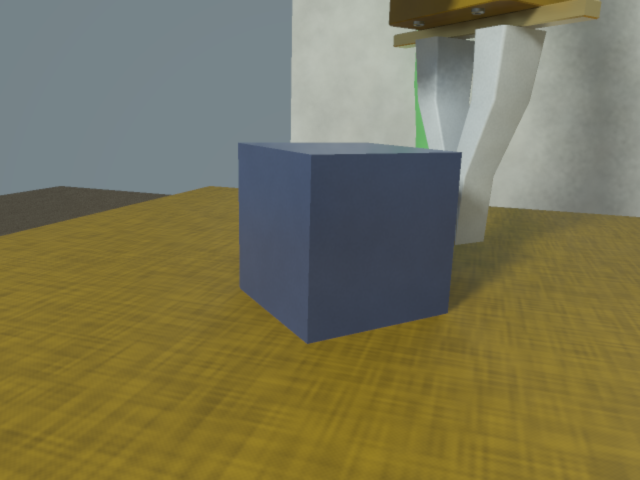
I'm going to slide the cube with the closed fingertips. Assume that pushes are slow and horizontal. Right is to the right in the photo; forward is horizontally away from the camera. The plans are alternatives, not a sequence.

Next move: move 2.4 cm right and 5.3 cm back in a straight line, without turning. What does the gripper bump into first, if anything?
Nothing

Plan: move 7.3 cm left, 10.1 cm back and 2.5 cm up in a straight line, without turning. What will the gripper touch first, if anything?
The cube

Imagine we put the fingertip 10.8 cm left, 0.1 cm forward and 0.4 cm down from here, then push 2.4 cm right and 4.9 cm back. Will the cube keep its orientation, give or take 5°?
No
